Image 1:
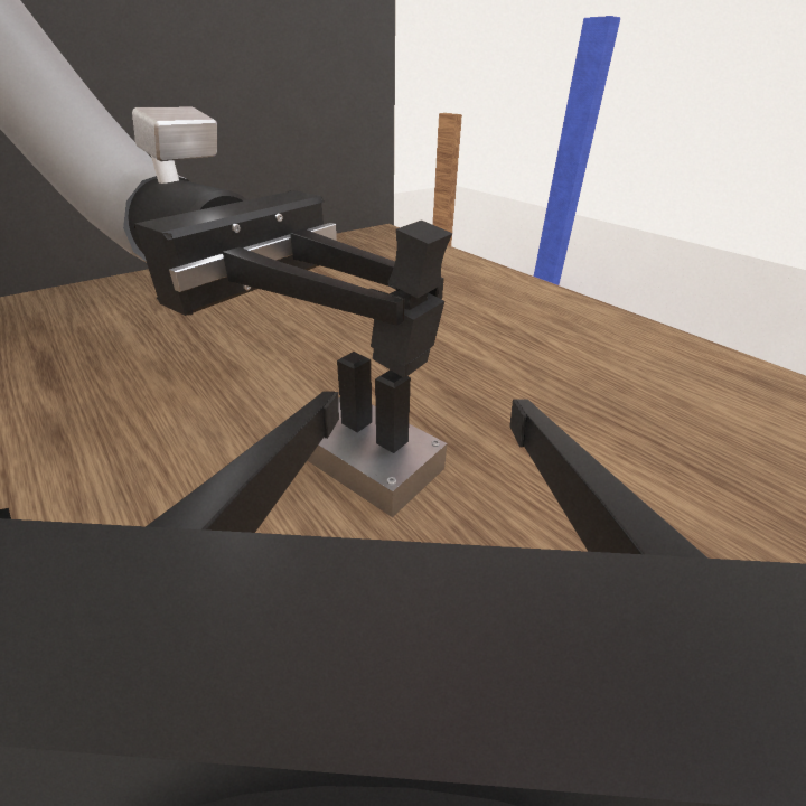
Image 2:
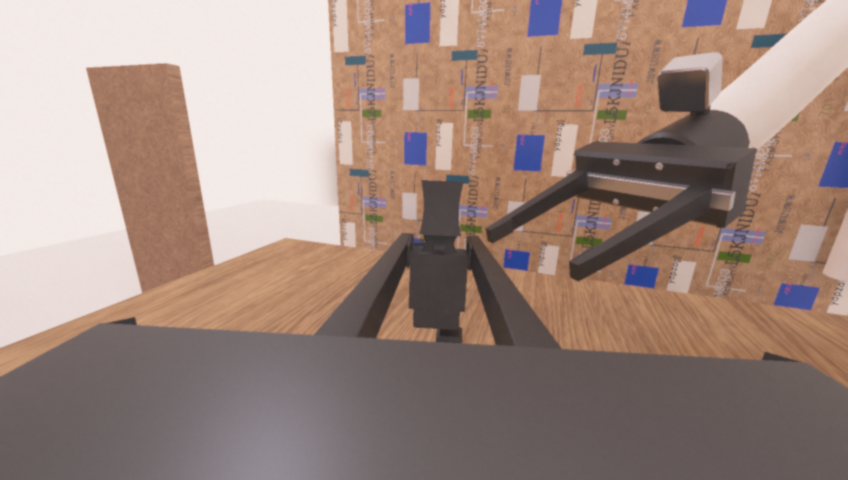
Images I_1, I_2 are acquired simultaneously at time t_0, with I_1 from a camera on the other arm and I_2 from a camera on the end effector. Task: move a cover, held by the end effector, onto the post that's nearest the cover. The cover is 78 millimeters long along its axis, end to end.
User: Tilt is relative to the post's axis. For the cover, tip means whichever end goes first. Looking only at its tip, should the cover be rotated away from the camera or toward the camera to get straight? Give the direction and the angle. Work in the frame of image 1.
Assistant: Toward the camera, 6°

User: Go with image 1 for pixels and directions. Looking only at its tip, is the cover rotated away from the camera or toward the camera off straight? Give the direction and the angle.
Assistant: Away from the camera, 6°

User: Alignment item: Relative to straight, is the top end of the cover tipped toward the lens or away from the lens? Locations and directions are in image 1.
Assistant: The top end is tipped 6° toward the lens.

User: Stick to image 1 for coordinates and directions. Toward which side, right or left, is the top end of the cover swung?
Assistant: right

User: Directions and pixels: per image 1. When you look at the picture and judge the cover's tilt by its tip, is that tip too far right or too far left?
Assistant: The tip is too far left.

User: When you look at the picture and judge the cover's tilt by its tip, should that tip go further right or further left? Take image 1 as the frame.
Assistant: The tip should go further right.

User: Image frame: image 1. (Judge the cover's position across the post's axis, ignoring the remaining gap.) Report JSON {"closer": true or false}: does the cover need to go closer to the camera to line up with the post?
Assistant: {"closer": true}

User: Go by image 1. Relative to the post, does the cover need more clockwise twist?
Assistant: Yes.

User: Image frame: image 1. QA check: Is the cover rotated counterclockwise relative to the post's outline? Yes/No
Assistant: Yes

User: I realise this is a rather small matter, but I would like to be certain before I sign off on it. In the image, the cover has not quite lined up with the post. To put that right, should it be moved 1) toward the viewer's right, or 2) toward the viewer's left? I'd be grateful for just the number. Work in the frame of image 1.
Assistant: 2

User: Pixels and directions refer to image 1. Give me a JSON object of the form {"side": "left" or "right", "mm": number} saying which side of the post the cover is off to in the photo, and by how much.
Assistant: {"side": "right", "mm": 4}
